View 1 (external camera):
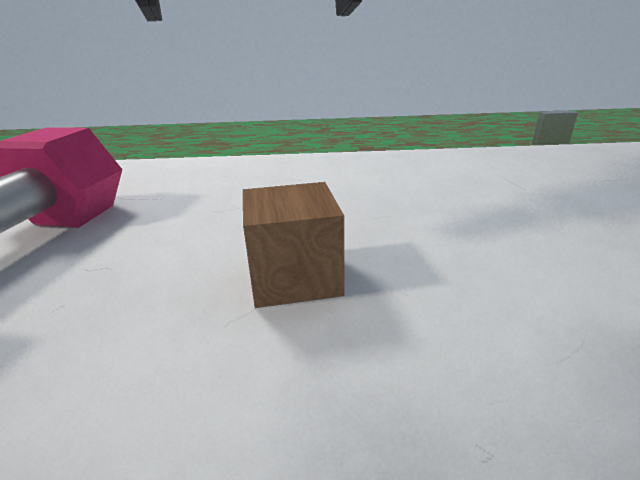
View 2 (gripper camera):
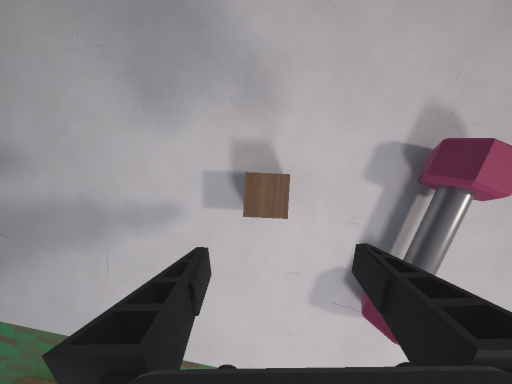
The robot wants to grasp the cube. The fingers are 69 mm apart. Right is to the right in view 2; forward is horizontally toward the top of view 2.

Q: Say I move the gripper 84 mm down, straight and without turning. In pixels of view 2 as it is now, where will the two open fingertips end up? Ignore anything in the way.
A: (233, 222) and (307, 220)

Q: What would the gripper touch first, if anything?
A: Nothing

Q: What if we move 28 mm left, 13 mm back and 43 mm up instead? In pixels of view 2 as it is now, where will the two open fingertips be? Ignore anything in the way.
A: (66, 376) and (327, 373)

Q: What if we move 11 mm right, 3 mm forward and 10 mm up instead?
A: (230, 263) and (391, 260)

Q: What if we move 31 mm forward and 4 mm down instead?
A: (211, 197) and (351, 193)

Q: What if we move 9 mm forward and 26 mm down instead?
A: (220, 228) and (332, 226)

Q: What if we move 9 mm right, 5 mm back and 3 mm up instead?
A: (227, 273) and (375, 270)

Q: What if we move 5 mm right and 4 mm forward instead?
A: (220, 252) and (363, 249)

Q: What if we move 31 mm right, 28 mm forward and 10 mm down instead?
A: (273, 202) and (405, 198)

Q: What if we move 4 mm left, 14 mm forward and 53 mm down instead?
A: (222, 213) and (312, 211)
